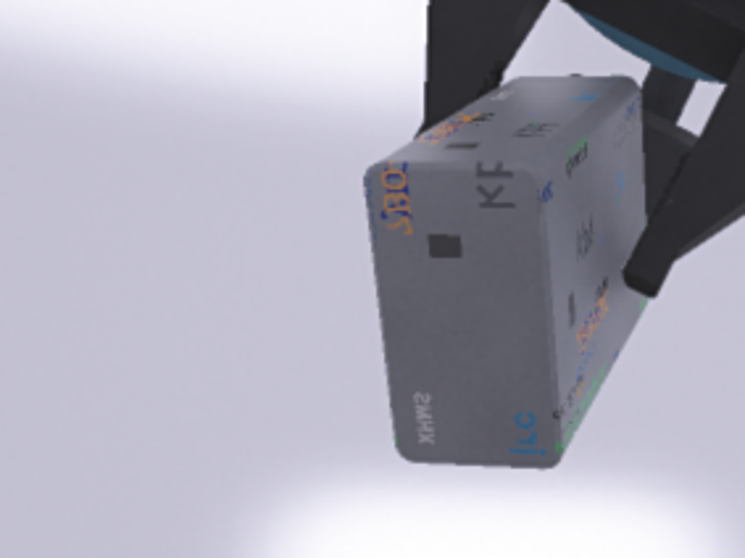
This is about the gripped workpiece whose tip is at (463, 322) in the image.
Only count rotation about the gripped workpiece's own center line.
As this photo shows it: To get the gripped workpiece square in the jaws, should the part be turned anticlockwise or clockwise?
clockwise
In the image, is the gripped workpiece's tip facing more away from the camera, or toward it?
toward
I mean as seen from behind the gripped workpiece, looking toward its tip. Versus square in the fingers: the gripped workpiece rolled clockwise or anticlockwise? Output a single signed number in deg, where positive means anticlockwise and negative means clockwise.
-27
